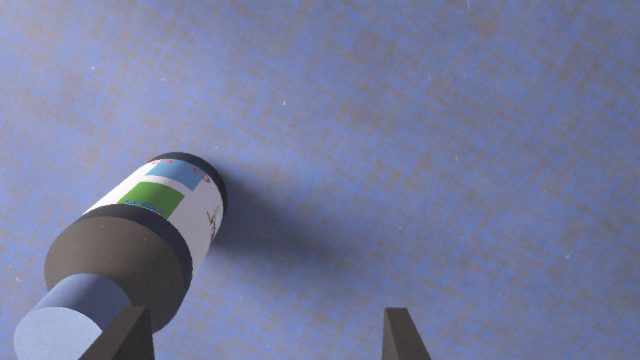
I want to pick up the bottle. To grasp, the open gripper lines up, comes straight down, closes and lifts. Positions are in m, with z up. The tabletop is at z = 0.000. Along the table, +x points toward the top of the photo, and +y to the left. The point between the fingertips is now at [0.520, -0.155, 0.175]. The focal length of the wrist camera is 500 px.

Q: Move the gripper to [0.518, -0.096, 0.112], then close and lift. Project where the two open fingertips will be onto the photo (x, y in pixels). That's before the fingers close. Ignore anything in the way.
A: [31, 224] and [174, 225]

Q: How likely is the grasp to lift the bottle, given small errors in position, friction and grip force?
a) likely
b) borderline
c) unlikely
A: c
